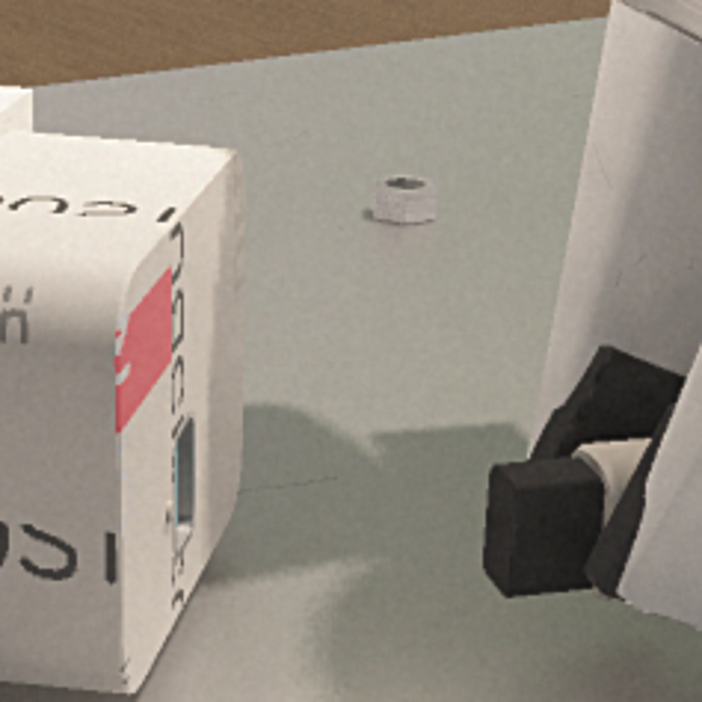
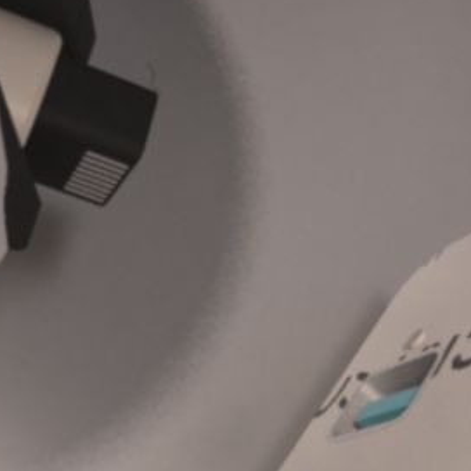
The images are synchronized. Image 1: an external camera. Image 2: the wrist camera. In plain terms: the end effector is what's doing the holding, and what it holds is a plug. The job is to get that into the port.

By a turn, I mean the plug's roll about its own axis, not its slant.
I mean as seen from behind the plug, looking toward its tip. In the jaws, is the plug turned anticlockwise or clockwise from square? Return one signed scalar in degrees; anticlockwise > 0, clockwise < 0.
0

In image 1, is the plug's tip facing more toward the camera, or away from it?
toward
